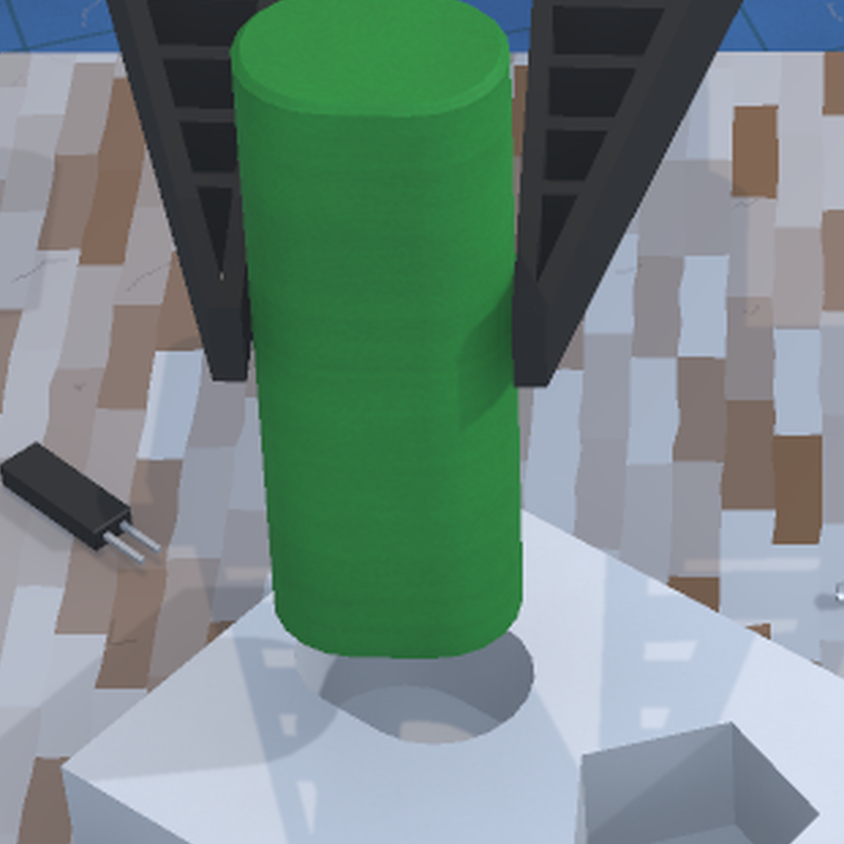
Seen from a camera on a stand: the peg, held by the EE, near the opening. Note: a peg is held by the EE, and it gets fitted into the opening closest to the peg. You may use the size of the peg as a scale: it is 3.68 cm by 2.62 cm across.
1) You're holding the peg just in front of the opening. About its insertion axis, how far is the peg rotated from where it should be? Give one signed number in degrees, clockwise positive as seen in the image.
-37°
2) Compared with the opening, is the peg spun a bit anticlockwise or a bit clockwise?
anticlockwise
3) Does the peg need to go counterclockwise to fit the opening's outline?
No
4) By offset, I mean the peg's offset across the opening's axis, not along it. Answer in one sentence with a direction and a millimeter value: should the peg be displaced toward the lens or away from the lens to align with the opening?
It should be displaced 5.0 mm away from the lens.
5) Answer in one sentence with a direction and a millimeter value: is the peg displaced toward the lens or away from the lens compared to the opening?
It is displaced 5.0 mm toward the lens.
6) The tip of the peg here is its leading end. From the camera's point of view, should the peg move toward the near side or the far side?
Toward the far side.
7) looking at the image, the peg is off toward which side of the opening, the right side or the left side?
the left side
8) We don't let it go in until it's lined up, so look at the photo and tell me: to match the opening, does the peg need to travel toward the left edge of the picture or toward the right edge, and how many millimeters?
Toward the right edge, 1.3 mm
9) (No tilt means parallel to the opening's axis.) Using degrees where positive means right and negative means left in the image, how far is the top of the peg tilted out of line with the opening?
2°
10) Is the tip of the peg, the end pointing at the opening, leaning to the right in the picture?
No
